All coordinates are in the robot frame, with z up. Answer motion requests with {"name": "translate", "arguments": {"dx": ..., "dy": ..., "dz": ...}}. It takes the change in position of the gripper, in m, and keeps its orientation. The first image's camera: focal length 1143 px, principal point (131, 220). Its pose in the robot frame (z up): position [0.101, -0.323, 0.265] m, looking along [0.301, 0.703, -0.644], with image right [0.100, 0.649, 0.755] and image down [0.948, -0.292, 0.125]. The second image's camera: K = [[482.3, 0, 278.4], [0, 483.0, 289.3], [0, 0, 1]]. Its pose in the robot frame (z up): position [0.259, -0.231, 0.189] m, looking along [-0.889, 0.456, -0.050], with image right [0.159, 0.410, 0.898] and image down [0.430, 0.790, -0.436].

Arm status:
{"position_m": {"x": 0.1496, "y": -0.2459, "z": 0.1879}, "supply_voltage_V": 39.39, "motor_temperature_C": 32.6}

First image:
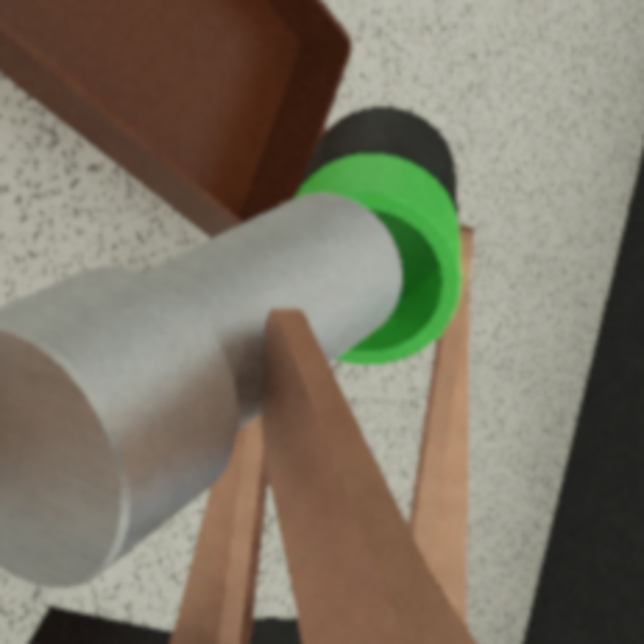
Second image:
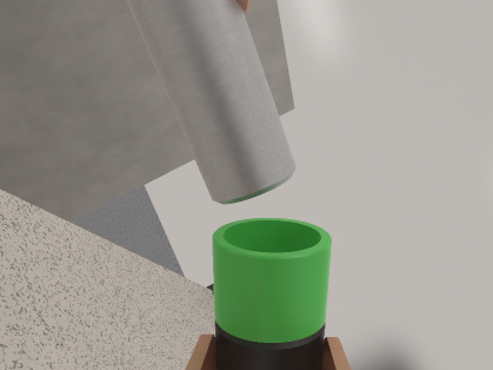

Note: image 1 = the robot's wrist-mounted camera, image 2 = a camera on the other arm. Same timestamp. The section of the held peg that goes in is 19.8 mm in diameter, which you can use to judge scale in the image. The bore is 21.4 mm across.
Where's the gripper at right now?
{"x": 0.1496, "y": -0.2459, "z": 0.1879}
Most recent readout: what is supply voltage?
39.39 V
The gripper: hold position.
{"name": "translate", "arguments": {"dx": 0.0000, "dy": 0.0000, "dz": 0.0000}}
